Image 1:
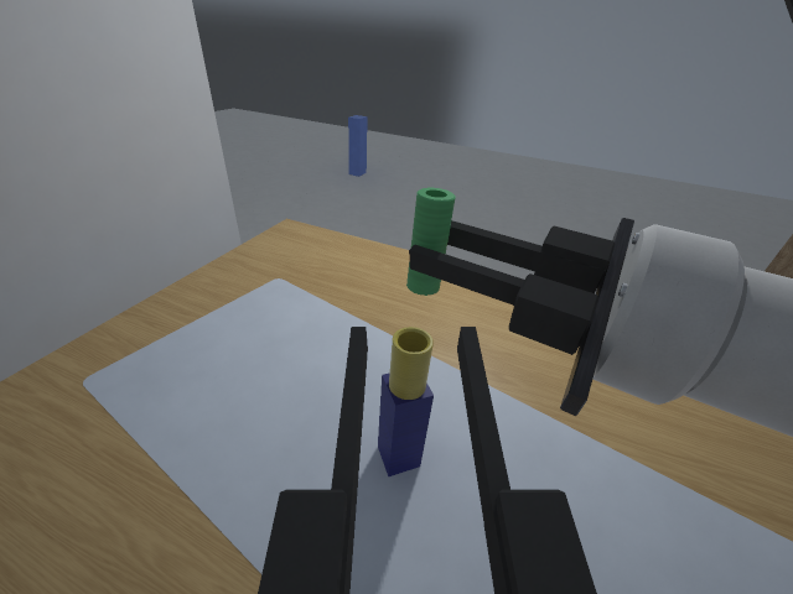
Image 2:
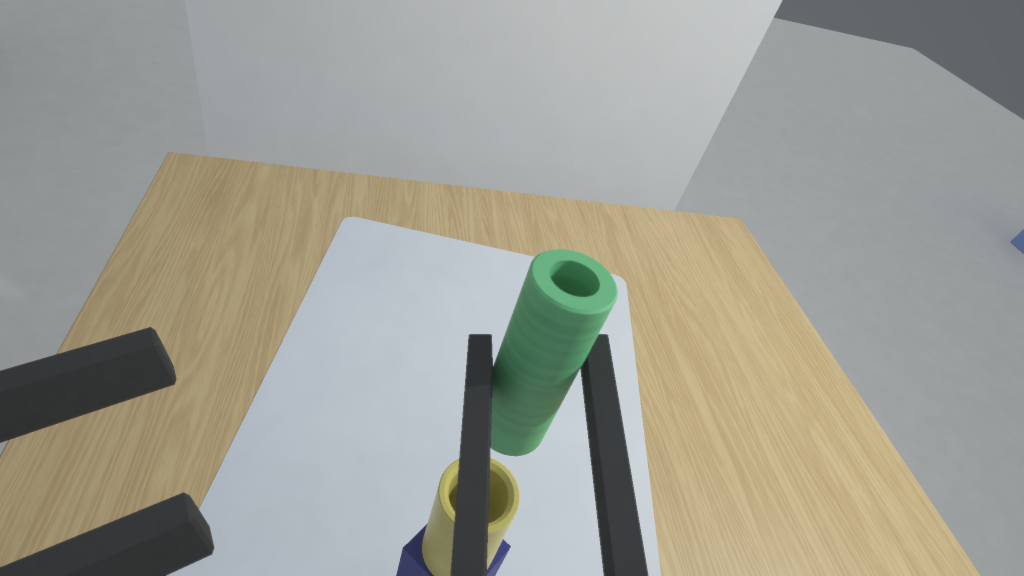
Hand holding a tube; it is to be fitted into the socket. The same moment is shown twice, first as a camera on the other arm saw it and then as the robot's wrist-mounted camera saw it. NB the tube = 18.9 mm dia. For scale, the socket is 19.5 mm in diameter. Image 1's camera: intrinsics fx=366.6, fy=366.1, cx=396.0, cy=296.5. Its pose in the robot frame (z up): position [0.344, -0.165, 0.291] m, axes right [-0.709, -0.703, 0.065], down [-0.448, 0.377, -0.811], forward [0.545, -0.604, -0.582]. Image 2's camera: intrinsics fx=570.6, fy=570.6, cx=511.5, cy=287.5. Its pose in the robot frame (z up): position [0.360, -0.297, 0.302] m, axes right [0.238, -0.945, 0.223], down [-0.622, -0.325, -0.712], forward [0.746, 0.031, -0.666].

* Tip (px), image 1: [423, 286]
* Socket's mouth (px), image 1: [412, 339]
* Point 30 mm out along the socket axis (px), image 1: [417, 302]
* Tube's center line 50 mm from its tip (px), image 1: [435, 201]
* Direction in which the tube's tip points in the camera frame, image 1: [-0.08, 0.82, 0.57]
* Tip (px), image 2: [509, 423]
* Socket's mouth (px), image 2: [479, 491]
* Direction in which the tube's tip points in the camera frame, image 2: [-0.25, 0.71, 0.66]
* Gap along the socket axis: 42 mm
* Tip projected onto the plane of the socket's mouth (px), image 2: [480, 498]
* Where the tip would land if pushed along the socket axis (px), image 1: [416, 340]
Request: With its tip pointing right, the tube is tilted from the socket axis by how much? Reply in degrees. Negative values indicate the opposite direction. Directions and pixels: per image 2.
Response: -1.3
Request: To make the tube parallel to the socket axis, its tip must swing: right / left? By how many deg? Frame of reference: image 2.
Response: Right, 1.3 degrees
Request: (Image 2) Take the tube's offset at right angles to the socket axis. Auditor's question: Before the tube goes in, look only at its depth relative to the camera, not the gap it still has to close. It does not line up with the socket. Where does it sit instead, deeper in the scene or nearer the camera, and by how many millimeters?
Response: Nearer the camera, 2 mm
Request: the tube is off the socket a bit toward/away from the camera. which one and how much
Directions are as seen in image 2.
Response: toward, 2 mm
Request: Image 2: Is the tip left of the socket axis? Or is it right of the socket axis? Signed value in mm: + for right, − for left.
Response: 1
